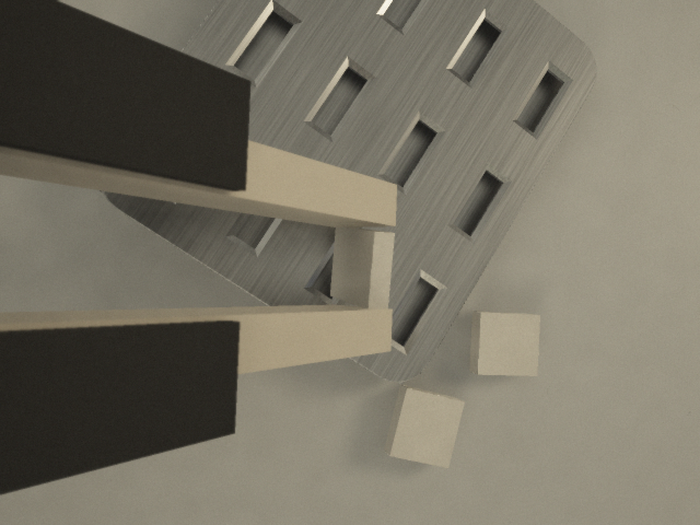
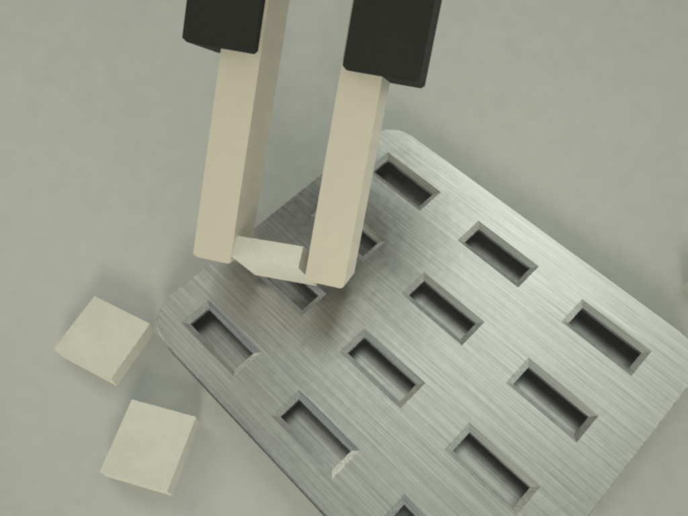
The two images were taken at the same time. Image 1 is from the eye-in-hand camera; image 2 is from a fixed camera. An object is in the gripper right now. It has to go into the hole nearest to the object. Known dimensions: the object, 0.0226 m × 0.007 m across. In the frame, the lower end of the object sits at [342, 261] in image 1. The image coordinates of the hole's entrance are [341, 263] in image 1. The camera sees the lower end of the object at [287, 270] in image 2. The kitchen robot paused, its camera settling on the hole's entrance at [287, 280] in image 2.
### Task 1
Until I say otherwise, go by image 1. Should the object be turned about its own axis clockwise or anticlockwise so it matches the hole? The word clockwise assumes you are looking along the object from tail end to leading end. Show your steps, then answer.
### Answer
Across its leading end, its midline runs from [339, 295] to [345, 226]
Matched to the hole, that would run from [324, 290] to [360, 232]
So it's rolled about 31° anticlockwise
Final answer: Clockwise
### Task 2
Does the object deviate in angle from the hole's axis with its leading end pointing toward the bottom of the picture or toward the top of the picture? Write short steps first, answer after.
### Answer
Leading end at [342, 261]
20 mm back along its center line: [373, 269]
If it were straight, that would be at [357, 260]
The difference has a component of 8.9 px toward the bottom of the picture
At about 3.39 px/mm, that's 8.9 / 3.39 = 2.6 mm
Its tail end leans asin(2.6 / 20) = 7° that way, so its leading end points toward the top of the picture
Final answer: Up
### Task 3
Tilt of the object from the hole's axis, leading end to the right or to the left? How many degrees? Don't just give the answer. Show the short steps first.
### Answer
Leading end at [342, 261]
20 mm back along its center line: [373, 269]
If it were straight, that would be at [357, 260]
The difference has a component of 17.4 px to the right
At about 3.28 px/mm, that's 17.4 / 3.28 = 5.3 mm
Its tail end leans asin(5.3 / 20) = 15° that way, so its leading end points to the left
Final answer: 15° left
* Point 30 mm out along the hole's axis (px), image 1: [364, 261]
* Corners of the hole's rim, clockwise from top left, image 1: [350, 227], [369, 240], [332, 299], [312, 286]
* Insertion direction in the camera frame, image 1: [-0.23, 0.02, 0.97]
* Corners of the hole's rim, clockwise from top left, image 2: [256, 266], [273, 252], [318, 294], [301, 308]
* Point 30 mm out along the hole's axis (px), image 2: [279, 235]
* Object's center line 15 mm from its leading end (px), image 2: [275, 259]
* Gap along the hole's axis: 5.5 mm
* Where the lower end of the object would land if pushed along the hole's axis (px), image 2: [289, 278]
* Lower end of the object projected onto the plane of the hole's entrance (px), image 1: [338, 261]
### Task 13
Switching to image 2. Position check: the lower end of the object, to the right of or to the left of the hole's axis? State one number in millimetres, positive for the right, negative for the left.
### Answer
0.8
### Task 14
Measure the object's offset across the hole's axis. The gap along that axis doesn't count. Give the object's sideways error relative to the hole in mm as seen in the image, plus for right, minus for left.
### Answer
+0.8 mm
